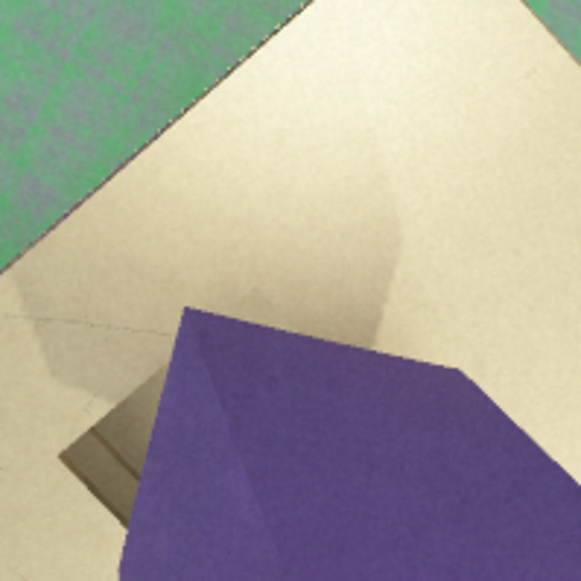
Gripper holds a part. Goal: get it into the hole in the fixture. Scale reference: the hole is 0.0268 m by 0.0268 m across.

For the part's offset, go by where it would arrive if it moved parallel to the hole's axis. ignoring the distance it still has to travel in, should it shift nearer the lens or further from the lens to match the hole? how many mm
further from the lens, 3.8 mm
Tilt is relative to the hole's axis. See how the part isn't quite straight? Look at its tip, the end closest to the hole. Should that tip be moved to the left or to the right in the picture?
Right
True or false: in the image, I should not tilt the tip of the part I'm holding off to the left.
True
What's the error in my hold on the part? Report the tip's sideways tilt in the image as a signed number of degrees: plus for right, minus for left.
-8°
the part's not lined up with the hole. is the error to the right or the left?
to the right
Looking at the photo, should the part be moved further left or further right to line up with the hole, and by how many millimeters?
Further left, 4.0 mm
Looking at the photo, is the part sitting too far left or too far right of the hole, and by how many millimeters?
Too far right, 4.0 mm
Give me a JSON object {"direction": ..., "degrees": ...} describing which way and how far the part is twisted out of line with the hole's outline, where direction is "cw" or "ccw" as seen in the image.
{"direction": "ccw", "degrees": 33}
